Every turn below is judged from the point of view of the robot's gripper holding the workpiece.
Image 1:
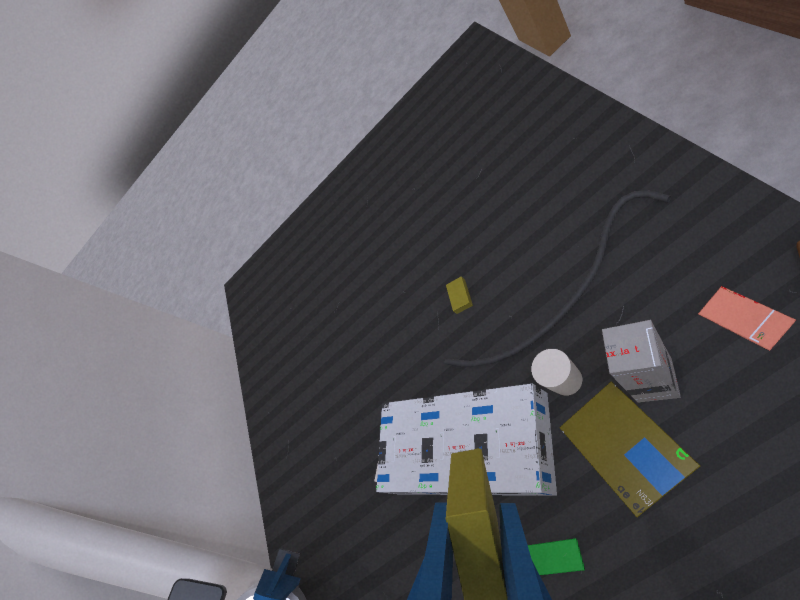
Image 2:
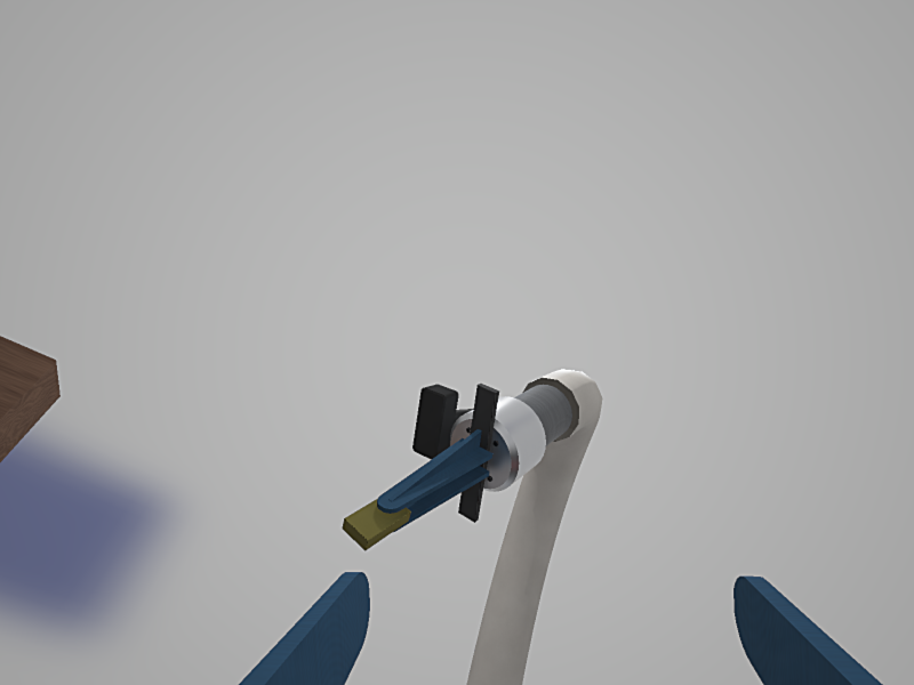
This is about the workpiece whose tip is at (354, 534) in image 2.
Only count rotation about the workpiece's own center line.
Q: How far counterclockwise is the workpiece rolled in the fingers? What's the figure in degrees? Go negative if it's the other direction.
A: 10
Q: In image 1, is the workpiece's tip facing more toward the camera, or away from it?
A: Away
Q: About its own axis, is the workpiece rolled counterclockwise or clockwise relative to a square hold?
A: Counterclockwise
